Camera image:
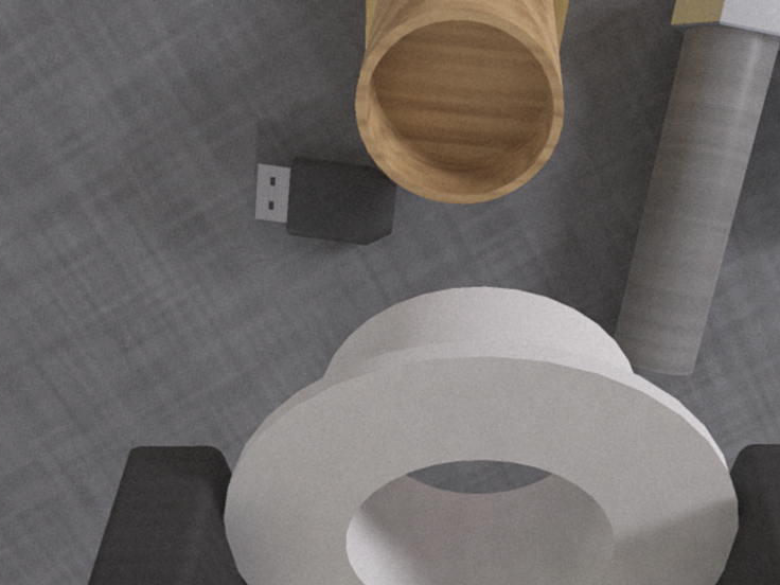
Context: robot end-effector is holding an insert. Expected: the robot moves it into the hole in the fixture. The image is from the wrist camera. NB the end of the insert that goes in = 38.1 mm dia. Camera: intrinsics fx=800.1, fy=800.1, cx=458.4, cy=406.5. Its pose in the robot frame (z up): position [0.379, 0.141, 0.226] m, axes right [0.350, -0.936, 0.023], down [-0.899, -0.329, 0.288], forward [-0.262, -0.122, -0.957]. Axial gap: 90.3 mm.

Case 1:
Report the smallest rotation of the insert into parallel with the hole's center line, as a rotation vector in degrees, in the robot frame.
[1, -6, 0]
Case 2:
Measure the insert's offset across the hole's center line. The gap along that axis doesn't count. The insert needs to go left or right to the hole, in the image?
Left
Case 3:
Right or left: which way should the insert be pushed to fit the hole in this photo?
It should be pushed to the left.
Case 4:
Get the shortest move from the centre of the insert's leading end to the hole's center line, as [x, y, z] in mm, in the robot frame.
[-10.2, 1.5, -6.0]
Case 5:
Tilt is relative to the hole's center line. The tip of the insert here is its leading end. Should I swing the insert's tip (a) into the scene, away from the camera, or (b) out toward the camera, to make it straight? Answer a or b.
b
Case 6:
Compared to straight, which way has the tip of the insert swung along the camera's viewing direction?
Away from the camera
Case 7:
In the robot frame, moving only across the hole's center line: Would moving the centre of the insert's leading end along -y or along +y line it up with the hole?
+y
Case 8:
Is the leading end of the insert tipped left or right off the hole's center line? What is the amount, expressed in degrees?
1 degree left
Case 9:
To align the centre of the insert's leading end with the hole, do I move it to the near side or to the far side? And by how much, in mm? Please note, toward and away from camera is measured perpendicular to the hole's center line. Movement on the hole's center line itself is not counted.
11 mm to the far side
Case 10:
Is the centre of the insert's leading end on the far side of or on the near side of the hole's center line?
Near side
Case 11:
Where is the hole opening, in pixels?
(459, 115)
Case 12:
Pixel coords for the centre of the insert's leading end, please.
(478, 419)
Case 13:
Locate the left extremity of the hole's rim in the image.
(365, 111)
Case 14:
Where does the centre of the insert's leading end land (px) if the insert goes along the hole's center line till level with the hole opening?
(485, 64)
